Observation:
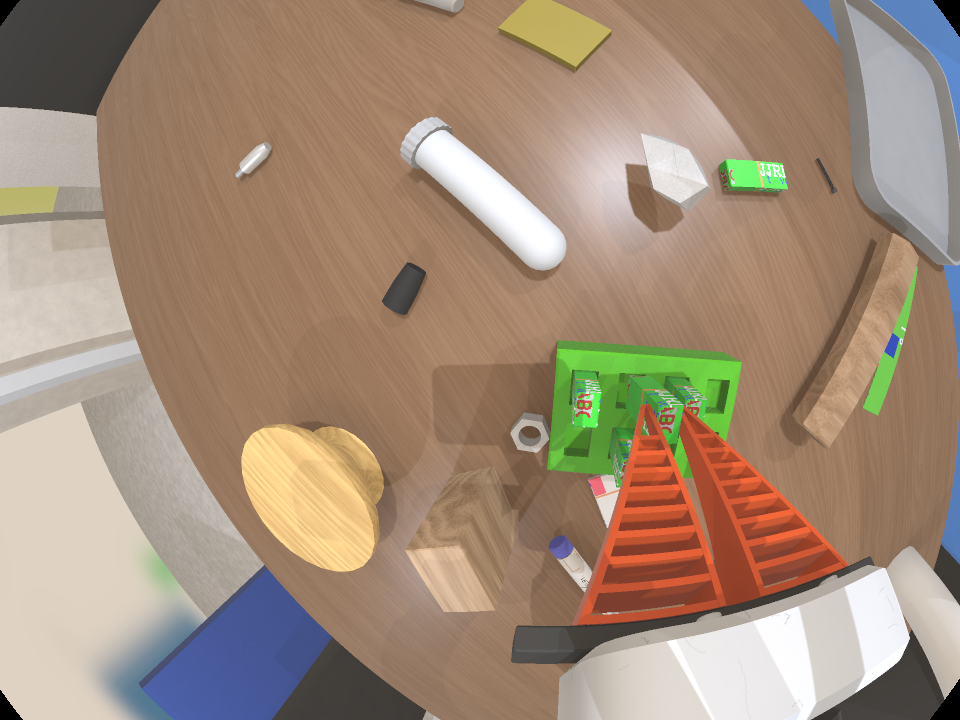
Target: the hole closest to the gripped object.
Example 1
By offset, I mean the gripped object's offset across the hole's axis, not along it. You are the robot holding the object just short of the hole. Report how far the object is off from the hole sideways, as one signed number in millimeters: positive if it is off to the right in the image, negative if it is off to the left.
+1.7 mm
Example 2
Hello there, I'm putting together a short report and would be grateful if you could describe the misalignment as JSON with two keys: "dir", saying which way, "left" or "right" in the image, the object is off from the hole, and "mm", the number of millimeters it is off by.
{"dir": "right", "mm": 1.7}
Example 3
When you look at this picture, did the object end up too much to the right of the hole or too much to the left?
right
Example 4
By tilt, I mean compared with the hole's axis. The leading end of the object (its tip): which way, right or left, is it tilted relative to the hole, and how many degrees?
Left, 7°
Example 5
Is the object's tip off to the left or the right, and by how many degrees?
The left, 7°
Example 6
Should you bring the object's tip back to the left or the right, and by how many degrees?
The right, 7°
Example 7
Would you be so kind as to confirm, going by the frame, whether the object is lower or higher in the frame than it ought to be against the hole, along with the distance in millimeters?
Higher, 2.8 mm
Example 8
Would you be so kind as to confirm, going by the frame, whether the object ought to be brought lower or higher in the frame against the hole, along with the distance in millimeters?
Lower, 2.8 mm
